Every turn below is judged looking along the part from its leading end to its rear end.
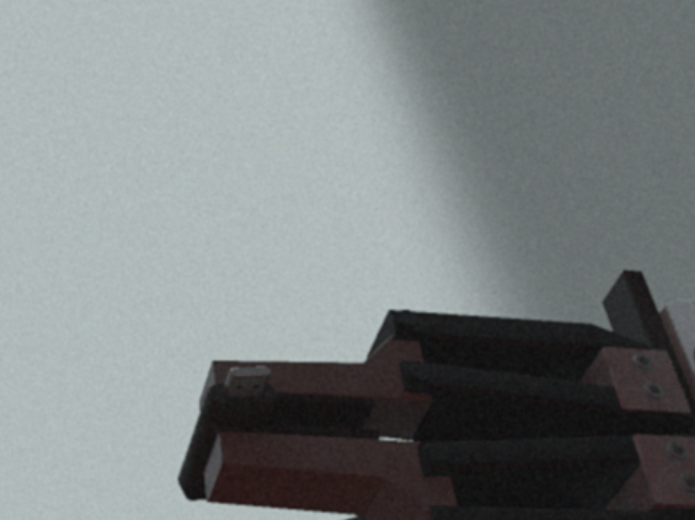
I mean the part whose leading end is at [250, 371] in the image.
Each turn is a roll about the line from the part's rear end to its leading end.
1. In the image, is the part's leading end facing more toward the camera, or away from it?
toward

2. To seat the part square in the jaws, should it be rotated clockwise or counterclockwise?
clockwise
